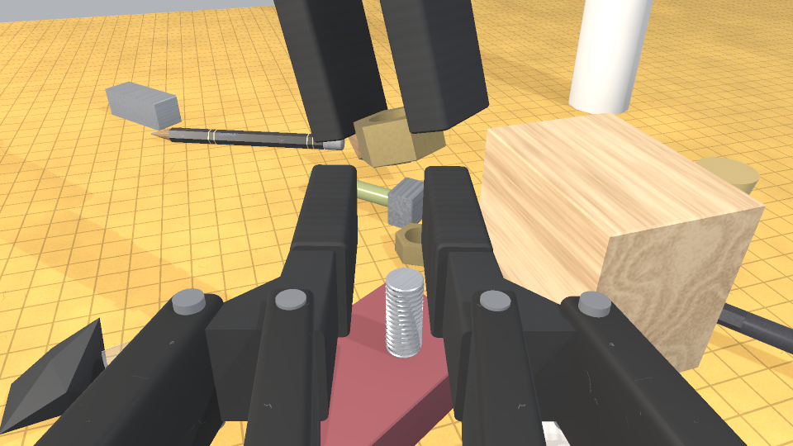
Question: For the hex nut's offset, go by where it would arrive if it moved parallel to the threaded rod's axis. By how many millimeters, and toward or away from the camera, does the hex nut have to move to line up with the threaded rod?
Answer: 5.6 mm away from the camera.

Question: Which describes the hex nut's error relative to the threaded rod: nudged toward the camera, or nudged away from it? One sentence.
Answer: It's nudged toward the camera.

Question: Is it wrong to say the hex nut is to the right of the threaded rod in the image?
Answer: Yes

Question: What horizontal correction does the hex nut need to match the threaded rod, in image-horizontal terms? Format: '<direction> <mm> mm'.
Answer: right 1.0 mm

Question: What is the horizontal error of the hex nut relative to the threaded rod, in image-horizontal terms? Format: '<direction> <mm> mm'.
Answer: left 1.0 mm

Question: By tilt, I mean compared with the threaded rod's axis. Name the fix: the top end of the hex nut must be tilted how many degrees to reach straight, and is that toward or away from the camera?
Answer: 12.9 degrees toward the camera

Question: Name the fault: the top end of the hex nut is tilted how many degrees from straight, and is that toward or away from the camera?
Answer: 12.9 degrees away from the camera

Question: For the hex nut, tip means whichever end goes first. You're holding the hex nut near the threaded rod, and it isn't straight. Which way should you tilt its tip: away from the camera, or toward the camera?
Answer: away

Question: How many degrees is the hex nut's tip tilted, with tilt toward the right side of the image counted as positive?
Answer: 13.9°

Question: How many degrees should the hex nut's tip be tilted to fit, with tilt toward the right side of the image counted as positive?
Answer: -13.9°

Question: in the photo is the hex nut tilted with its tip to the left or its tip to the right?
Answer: right
